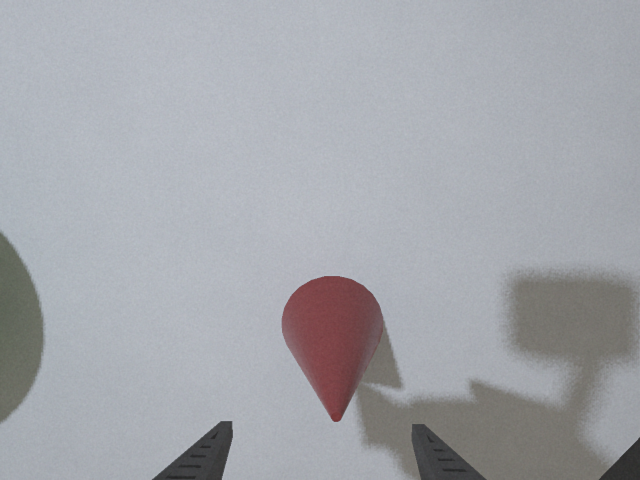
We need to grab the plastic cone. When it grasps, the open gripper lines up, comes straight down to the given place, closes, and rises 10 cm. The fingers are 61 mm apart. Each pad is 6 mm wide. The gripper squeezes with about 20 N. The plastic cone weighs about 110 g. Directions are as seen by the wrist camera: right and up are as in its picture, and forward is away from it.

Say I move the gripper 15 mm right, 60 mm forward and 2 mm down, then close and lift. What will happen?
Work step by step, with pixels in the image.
Open fingertips: [288, 378] and [415, 380]
Their height above the table: 71 mm
Way in: clear.
The fingers overlap it by 28 mm from their tips.
Width at the pads: 21 mm
Once gripped, the pads press on it about 15° from head-on.
Weight: about 110 g
Center of mass: [333, 342], 2 mm horizontally from the middle of where it's gripped
The pads can hold that.
Answer: It's held firmly, and lifts cleanly.

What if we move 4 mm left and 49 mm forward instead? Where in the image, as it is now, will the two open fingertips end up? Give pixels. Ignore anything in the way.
[246, 381] and [379, 382]

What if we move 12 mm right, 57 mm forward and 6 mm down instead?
[282, 388] and [410, 389]

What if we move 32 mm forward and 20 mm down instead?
[248, 442] and [395, 444]

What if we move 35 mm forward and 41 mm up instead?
[249, 296] and [393, 298]

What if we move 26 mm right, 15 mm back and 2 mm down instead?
[307, 458] and [507, 461]

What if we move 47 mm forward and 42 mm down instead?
[254, 476] and [389, 478]
